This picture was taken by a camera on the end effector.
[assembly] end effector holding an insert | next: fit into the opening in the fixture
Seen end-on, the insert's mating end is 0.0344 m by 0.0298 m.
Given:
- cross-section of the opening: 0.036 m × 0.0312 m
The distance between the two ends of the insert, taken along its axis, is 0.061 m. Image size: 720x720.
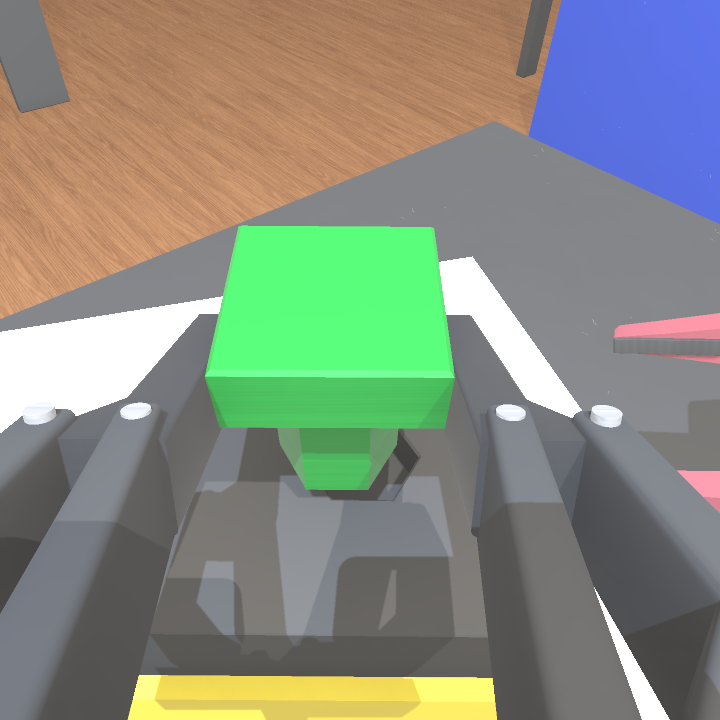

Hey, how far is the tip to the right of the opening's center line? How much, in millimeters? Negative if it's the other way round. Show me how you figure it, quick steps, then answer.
Tip at (338, 444), opening at (362, 455)
Gap along the axis ≈ 12.3 mm
Pushed straight in, it lands at (338, 468)
Its miss has a component of 23.4 px to the left
Scale that way ≈ 3.2 px/mm
Offset = 23.4 / 3.2 = 7.3 mm
Answer: -7.3
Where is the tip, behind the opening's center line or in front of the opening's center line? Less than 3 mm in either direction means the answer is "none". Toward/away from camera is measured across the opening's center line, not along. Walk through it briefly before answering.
Tip at (338, 444), opening at (362, 455)
Gap along the axis ≈ 12.3 mm
Pushed straight in, it lands at (338, 468)
Its miss has a component of 13.9 px toward the viewer
Scale that way ≈ 2.68 px/mm
Offset = 13.9 / 2.68 = 5.2 mm
Answer: In front
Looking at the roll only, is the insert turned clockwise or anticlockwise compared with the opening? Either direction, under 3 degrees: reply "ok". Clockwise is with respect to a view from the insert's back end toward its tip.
ok
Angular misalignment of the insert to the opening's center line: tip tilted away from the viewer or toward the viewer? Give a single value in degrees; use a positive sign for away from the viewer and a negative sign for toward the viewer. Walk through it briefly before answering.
If it were straight, the insert would be seen about 36° from end-on
It's seen about 34° from end-on
Its back end leans 36 - 34 = 2° toward the viewer, so its tip points away from the viewer
Answer: 2
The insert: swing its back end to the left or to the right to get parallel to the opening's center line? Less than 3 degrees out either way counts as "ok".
ok
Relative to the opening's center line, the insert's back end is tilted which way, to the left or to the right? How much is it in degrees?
1 degree left
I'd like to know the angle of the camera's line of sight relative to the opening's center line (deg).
35
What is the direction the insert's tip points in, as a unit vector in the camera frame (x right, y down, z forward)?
[-0.01, 0.66, 0.75]
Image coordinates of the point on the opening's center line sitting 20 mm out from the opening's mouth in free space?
(364, 415)
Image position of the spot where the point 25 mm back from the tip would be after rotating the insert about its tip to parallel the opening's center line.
(339, 388)
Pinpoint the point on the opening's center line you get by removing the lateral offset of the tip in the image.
(363, 431)
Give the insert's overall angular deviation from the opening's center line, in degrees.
3
